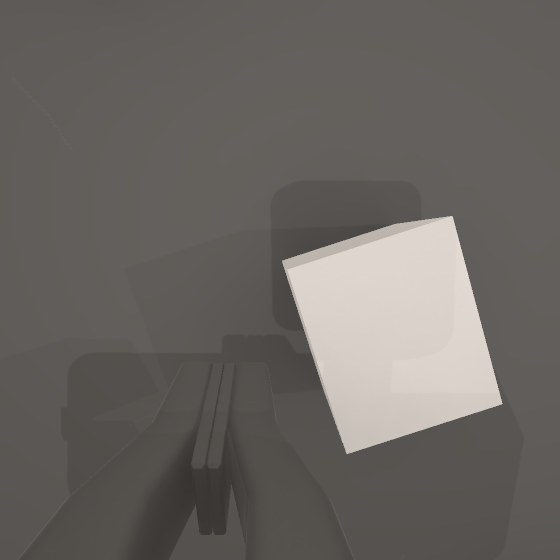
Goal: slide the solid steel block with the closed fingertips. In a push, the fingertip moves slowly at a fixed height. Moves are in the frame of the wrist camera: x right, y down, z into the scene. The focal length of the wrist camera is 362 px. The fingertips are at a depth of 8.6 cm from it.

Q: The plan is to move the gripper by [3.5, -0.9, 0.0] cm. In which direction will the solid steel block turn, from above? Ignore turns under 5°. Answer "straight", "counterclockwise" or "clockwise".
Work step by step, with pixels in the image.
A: The push goes from [226, 394] to [376, 354].
In the image, it goes mostly right.
The center of mass is at [374, 320]. Projected to the push's height, it's at [387, 331].
The push's line passes below the center of mass.
Pushing right, below the center of mass, turns it counterclockwise.
Answer: counterclockwise
